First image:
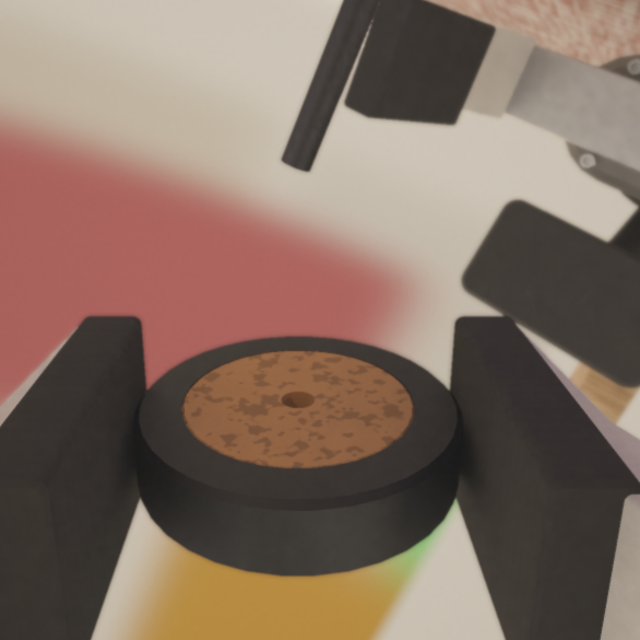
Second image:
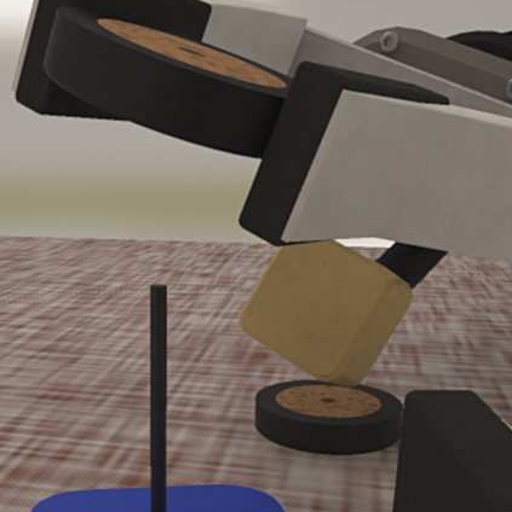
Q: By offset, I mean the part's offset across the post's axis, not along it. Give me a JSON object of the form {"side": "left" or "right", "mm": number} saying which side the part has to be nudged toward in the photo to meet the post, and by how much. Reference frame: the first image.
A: {"side": "left", "mm": 10.8}

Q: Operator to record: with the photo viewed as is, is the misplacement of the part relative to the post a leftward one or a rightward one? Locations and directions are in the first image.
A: Rightward

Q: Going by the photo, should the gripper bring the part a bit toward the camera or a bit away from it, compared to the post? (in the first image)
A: A bit toward the camera, 13.9 mm.

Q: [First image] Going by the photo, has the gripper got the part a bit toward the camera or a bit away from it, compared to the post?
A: A bit away from the camera, 13.9 mm.

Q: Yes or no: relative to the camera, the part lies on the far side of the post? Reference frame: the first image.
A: Yes

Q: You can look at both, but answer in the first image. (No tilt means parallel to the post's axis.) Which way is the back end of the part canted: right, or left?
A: It's canted right.

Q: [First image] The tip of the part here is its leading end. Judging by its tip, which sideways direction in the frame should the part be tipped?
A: Right

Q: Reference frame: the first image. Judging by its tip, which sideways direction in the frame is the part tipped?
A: Left
